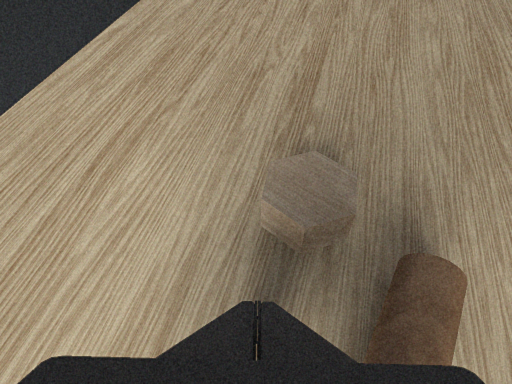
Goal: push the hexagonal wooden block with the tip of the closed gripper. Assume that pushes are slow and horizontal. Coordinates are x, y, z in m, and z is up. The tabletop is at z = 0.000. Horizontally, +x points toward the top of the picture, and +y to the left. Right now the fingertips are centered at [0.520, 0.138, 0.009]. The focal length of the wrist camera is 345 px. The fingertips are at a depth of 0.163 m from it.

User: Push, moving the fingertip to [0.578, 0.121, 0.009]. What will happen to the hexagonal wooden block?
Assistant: It slides, and turns clockwise by about 5° (seen from above).

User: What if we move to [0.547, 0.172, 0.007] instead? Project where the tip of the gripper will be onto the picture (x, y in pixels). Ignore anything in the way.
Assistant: [192, 267]

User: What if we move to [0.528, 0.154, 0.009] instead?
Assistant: [223, 302]

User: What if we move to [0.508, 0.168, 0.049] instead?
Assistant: [175, 309]

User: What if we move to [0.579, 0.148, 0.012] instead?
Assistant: [238, 214]

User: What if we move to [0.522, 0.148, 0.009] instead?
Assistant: [234, 314]
